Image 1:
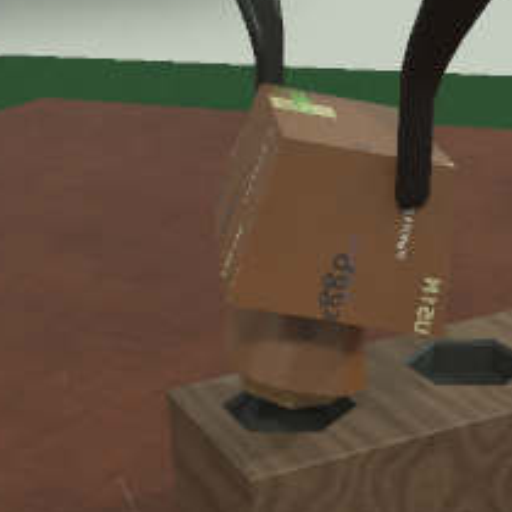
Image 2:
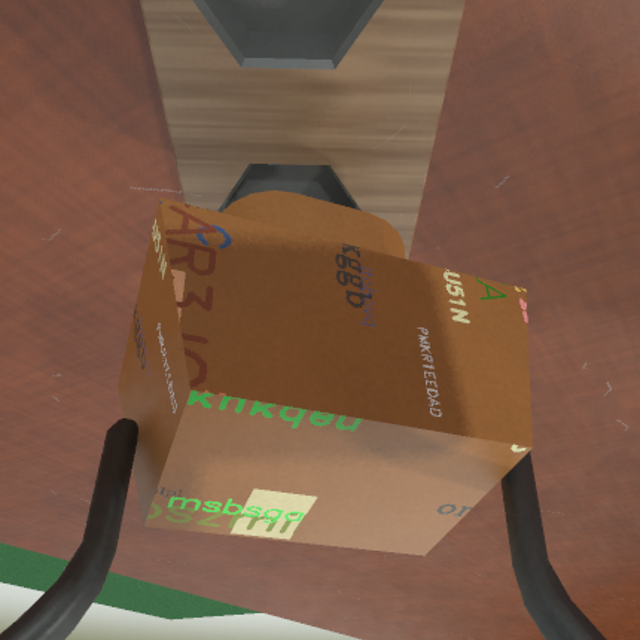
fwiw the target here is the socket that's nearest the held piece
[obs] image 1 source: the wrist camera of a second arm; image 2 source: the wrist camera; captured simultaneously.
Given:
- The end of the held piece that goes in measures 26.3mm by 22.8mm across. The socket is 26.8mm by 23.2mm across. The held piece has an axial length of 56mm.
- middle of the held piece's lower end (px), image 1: [285, 386]
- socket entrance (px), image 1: [288, 404]
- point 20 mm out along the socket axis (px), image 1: [285, 317]
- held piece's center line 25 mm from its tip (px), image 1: [312, 275]
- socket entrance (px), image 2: [291, 213]
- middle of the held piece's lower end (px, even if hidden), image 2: [301, 241]
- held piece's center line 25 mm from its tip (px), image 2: [311, 329]
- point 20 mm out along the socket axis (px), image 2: [285, 295]
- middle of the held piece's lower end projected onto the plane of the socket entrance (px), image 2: [302, 219]
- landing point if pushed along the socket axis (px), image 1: [286, 410]

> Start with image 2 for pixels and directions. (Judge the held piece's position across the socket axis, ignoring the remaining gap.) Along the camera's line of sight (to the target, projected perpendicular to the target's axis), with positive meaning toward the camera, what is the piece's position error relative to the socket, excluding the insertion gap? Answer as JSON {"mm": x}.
{"mm": -1.6}

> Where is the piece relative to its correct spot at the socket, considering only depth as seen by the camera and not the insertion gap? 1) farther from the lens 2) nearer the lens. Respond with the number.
1

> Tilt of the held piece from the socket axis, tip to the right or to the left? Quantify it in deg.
6° left

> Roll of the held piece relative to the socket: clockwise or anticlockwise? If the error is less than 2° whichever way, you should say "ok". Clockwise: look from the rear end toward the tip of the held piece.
clockwise

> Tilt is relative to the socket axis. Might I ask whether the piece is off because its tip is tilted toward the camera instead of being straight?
No

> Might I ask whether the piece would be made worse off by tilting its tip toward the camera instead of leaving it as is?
No
